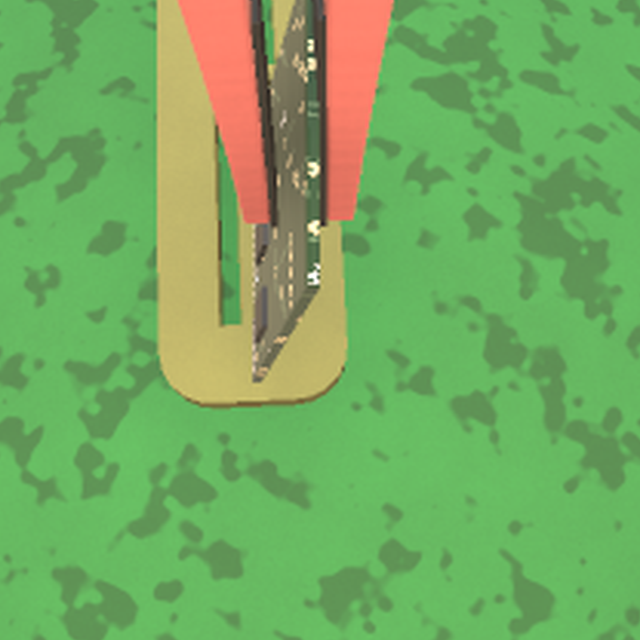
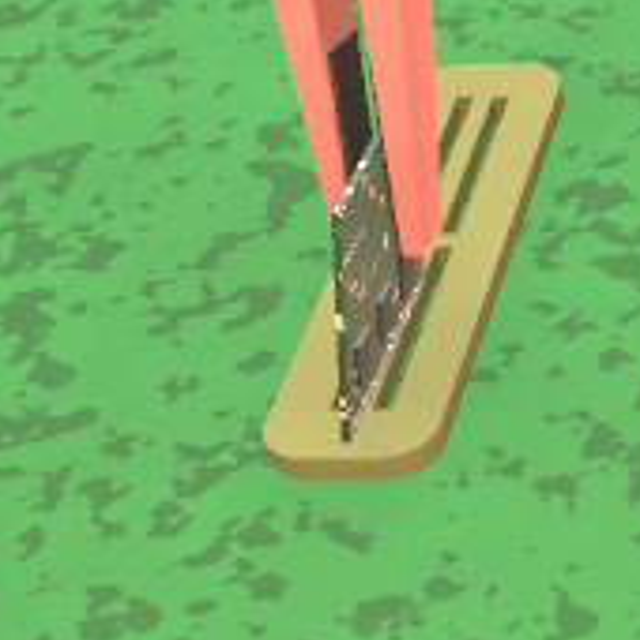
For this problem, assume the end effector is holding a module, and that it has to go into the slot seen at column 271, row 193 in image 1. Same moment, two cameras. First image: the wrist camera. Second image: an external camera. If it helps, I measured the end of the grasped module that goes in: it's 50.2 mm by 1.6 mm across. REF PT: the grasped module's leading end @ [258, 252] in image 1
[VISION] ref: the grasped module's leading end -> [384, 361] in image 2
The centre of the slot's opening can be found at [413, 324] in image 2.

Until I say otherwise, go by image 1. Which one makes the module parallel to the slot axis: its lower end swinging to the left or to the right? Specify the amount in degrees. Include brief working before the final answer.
Lower end at [258, 252]
50 mm back along its center line: [309, 117]
If it were straight, that would be at [232, 117]
The difference has a component of 75.9 px to the right
At about 8.06 px/mm, that's 75.9 / 8.06 = 9.4 mm
Its tail end leans asin(9.4 / 50) = 11° that way, so its lower end points to the left
Answer: right, 11°
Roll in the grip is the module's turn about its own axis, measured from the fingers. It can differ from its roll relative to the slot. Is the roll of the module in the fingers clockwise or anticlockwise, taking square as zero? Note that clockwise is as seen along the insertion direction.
clockwise
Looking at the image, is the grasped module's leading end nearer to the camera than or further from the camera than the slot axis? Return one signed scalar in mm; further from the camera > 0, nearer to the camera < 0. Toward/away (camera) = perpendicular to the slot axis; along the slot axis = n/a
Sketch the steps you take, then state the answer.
Image 1: lower end at [258, 252], slot at [271, 193]
Image 2: lower end at [384, 361], slot at [413, 324]
Let g be the gap along the axis, d the offset away from image 1's camera, and s the offset to the right in image 1
s ≈ -3.9 mm
In image 1 it looks -10.8 mm out along the axis: 0.43 g + 0.9 d + 0.02 s = -10.8
In image 2 it looks -5.7 mm out along the axis: 0.82 g + 0.56 d - 0.16 s = -5.7
Solving: g = 0.6 mm, d = -12.2 mm
Answer: -12.2
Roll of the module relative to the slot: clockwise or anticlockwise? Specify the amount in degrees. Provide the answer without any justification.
clockwise, 3°
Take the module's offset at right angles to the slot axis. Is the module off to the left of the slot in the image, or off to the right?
It's off to the left.
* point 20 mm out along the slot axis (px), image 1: [265, 144]
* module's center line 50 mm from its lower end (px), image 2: [378, 147]
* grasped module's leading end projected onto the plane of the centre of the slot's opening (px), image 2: [384, 363]
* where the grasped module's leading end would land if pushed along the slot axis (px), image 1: [258, 253]
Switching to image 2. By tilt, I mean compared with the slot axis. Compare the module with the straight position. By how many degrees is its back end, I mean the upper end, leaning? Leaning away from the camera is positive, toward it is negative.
-4°
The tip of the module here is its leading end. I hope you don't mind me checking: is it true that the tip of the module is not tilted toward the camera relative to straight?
Yes
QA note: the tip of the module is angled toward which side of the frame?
Left
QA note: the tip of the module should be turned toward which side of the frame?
Right
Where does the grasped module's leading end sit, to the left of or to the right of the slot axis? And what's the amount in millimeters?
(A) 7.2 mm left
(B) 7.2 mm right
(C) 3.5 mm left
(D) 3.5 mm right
A
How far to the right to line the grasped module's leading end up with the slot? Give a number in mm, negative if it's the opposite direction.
+7.2
